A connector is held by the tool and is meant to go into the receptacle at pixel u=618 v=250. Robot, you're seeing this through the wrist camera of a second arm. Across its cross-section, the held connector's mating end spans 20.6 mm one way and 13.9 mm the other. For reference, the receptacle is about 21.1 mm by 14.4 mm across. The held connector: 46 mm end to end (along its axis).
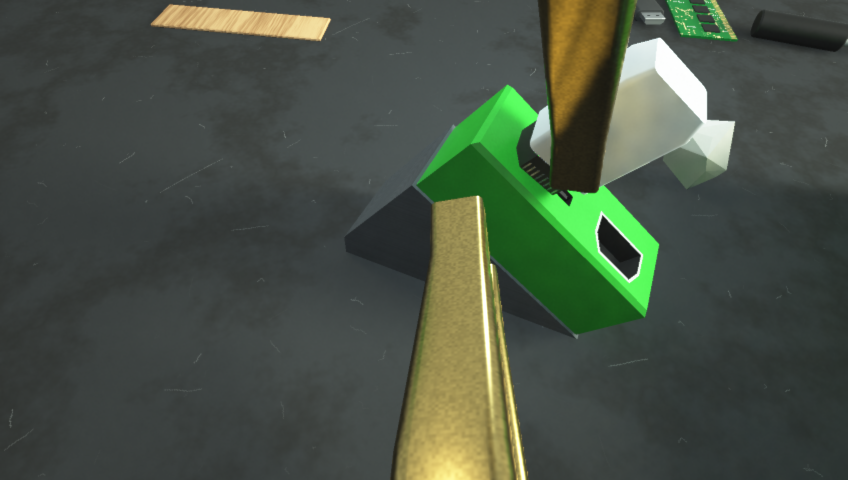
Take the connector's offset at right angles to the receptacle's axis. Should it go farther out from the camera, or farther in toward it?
Farther out from the camera, 20.3 mm.
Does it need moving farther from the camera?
Yes.
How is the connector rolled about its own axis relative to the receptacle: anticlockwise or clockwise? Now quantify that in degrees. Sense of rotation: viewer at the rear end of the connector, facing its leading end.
Anticlockwise, 7°
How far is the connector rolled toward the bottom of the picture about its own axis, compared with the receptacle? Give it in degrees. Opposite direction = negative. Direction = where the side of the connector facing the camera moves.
7
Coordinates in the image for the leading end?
(540, 166)
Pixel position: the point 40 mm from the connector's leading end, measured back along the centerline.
(658, 94)
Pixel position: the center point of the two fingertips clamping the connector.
(581, 151)
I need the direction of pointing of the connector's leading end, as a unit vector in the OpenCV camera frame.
[-0.56, 0.34, 0.75]
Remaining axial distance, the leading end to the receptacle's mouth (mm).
1.6 mm
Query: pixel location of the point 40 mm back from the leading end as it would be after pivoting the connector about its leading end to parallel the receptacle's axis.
(658, 94)
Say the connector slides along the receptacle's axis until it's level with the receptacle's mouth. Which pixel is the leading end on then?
(536, 168)
